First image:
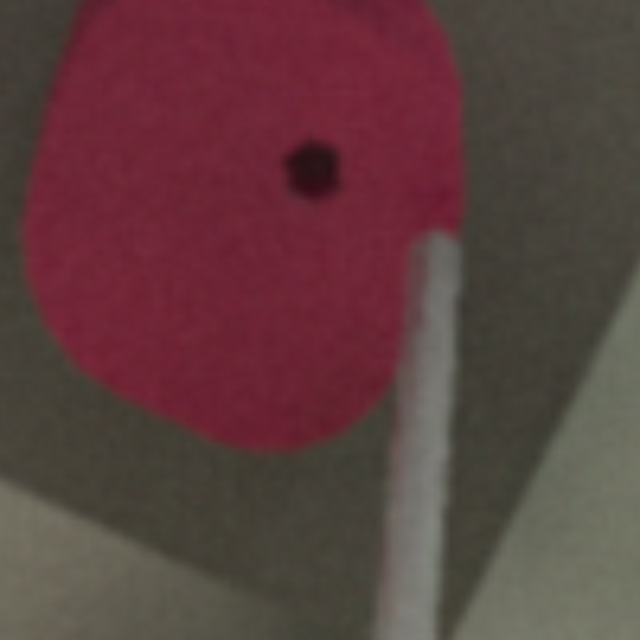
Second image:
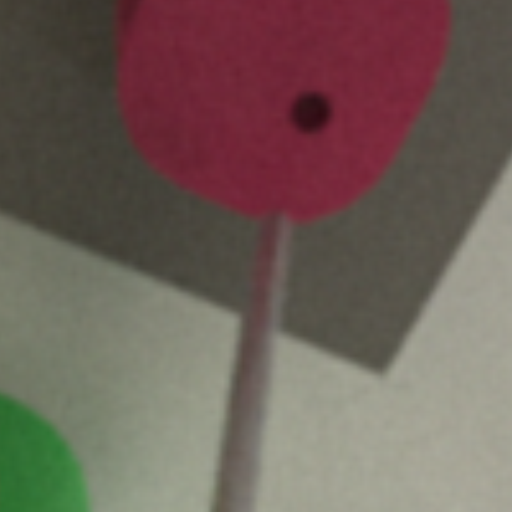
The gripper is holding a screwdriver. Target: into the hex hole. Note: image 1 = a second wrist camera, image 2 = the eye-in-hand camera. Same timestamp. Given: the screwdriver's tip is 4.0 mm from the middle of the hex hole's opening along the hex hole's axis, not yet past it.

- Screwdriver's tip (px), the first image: x=434, y=255
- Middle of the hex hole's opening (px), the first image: x=313, y=173
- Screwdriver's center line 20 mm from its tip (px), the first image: x=418, y=459
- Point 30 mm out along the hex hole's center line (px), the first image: x=302, y=403
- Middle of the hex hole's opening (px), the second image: x=310, y=113
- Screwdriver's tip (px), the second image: x=273, y=227
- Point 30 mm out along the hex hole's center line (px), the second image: x=343, y=306
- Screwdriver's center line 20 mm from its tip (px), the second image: x=256, y=344
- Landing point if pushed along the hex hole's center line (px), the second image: x=270, y=203
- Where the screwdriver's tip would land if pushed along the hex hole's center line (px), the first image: x=433, y=227
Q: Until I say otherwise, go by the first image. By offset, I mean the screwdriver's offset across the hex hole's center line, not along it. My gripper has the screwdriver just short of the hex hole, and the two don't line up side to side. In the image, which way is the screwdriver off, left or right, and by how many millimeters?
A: Right, 7.1 mm
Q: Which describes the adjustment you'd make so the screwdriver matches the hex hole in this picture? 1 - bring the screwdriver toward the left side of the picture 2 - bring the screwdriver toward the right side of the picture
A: 1
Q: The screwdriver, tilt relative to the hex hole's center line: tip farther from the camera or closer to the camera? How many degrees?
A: 8° closer
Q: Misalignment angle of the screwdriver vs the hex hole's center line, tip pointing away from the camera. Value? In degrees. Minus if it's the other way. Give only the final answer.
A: -8
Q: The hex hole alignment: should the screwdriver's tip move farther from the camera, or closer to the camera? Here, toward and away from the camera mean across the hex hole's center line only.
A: Closer
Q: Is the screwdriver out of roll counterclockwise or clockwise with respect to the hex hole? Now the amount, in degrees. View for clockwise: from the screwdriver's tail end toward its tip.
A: Hard to tell from this view: somewhere between 4° clockwise and 25° counterclockwise. I'd look again from closer, or from another side.
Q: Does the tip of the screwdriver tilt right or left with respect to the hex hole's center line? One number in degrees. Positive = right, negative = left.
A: 3
